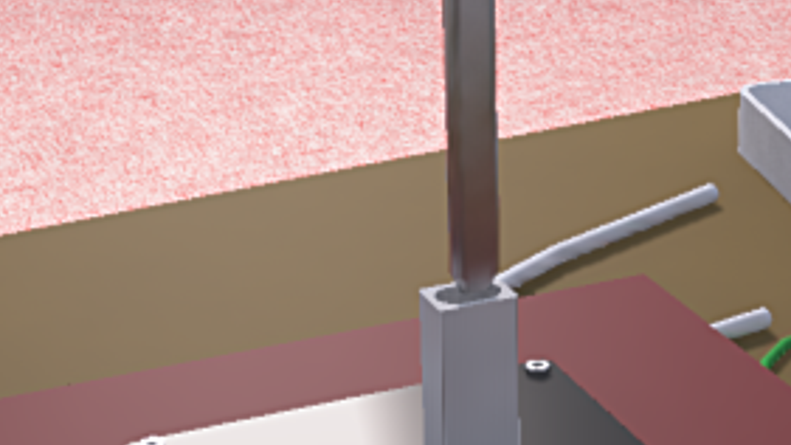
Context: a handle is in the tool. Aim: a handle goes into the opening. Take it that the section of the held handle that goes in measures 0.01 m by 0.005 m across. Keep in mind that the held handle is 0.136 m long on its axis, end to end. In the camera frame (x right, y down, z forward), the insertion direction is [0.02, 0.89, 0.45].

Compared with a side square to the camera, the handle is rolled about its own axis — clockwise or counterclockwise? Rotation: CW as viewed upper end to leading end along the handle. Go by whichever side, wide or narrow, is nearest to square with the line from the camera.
Counterclockwise
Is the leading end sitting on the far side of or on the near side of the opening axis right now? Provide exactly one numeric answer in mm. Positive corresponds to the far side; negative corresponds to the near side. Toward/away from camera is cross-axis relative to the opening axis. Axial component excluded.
0.5
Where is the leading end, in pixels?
[475, 289]
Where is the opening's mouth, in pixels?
[468, 292]
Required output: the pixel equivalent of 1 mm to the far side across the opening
2.1
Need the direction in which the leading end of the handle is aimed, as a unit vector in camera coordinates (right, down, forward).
[0.02, 0.89, 0.45]
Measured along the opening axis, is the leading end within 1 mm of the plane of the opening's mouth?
Yes
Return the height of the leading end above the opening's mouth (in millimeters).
0.5 mm
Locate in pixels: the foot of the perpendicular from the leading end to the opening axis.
[467, 290]
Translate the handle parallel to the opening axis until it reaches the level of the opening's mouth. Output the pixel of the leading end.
[475, 291]
